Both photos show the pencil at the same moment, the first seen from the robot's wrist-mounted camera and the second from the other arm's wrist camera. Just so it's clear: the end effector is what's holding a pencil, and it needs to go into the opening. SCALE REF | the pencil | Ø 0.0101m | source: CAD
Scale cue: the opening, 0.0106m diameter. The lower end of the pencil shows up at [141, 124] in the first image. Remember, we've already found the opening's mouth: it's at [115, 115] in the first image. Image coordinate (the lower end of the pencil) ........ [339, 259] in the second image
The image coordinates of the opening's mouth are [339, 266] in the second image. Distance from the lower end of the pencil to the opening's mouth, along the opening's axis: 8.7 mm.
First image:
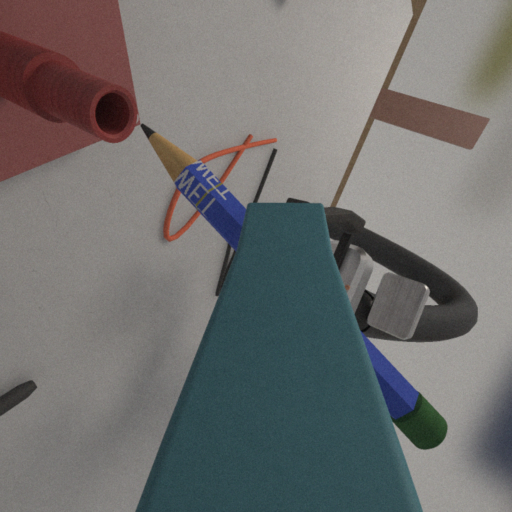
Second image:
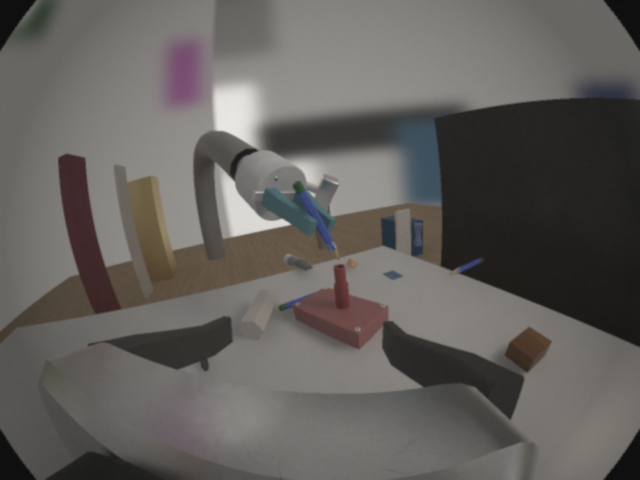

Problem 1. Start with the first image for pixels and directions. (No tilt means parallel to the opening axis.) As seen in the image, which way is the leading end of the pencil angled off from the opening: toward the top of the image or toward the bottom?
top
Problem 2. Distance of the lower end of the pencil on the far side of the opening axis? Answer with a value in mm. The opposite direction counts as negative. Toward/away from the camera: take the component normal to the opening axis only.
+1.1
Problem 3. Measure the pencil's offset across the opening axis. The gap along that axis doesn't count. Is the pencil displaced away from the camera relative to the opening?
Yes
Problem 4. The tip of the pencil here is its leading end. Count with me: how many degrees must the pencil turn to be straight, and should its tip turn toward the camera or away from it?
13 degrees, away from the camera.
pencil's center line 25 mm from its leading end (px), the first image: [207, 194]
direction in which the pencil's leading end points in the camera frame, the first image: [-0.68, -0.73, 0.02]
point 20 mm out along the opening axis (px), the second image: [337, 250]
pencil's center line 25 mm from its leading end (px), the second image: [330, 244]
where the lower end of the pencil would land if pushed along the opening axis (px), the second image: [339, 266]
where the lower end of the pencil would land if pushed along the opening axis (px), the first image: [119, 114]
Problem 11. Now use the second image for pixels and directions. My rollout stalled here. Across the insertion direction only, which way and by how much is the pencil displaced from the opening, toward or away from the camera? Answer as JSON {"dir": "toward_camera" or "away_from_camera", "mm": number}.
{"dir": "toward_camera", "mm": 0.9}
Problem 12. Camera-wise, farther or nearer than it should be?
Nearer
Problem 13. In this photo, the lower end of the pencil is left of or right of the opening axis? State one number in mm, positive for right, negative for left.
+0.8
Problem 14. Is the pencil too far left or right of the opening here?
right
